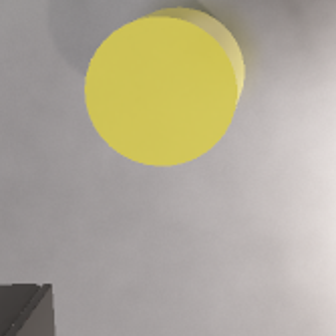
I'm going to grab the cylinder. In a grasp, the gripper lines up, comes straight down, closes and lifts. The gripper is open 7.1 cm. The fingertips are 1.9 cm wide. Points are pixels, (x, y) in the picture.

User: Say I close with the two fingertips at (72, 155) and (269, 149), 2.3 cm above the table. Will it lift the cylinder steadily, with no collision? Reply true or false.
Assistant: false
